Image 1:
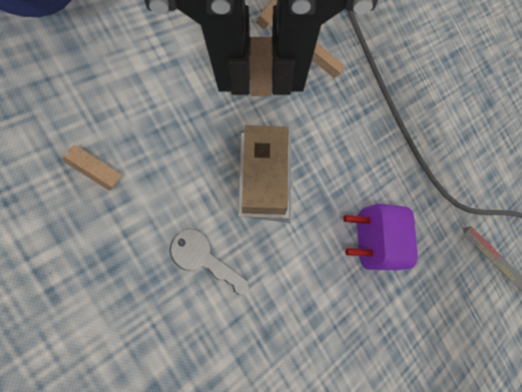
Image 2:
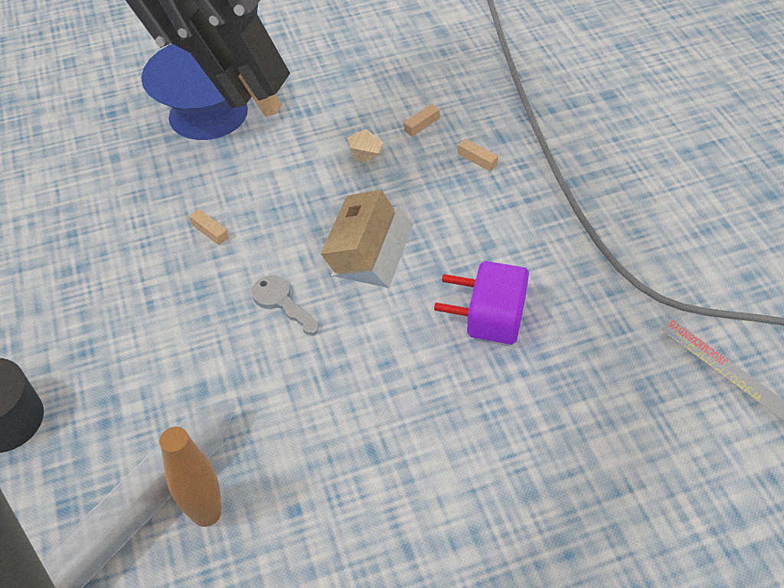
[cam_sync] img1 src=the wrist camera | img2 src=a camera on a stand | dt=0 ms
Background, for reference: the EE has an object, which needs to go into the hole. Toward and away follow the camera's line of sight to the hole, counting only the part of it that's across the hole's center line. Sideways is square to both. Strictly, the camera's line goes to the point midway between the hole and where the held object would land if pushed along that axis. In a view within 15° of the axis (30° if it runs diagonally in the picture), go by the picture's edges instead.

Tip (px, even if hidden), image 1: [261, 88]
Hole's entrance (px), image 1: [262, 150]
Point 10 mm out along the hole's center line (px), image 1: [262, 143]
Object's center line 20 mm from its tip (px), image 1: [261, 54]
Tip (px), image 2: [274, 111]
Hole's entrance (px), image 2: [352, 210]
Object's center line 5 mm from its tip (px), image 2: [268, 103]
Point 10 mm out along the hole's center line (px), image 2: [344, 197]
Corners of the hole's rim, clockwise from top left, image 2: [349, 206], [361, 204], [356, 215], [344, 217]
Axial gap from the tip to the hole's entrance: 74 mm
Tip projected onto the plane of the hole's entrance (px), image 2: [346, 215]
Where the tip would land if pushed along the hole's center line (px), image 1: [255, 155]

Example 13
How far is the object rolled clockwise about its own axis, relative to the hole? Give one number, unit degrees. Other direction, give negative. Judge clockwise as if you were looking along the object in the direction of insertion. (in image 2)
-1

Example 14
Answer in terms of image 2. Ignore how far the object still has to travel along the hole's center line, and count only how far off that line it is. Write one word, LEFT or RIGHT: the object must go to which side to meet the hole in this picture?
RIGHT

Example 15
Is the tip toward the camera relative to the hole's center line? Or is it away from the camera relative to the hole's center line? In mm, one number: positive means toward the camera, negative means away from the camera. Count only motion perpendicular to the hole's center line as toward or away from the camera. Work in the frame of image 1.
3
